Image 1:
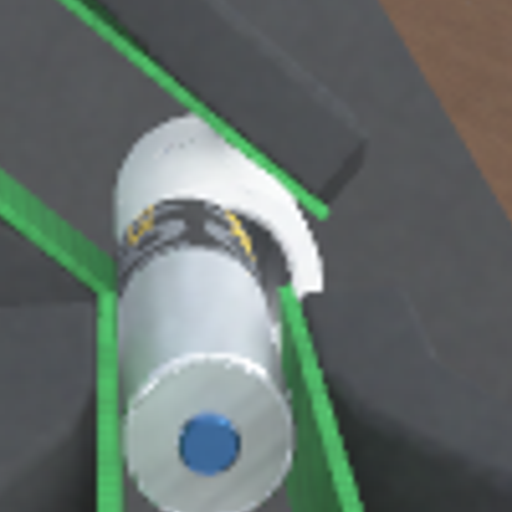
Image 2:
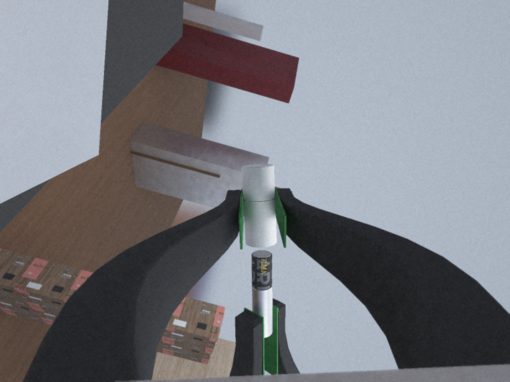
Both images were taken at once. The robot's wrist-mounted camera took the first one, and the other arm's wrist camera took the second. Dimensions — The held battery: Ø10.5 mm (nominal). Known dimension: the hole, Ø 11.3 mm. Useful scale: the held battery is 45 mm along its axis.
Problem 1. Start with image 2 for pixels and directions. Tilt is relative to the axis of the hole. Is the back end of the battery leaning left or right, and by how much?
Left, 2°
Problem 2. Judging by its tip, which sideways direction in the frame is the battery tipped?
Right
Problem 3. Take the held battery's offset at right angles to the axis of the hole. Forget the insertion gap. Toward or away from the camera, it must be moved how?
Away from the camera
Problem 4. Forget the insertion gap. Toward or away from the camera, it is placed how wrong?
Too much toward the camera
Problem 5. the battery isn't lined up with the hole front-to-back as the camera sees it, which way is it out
forward, toward the camera
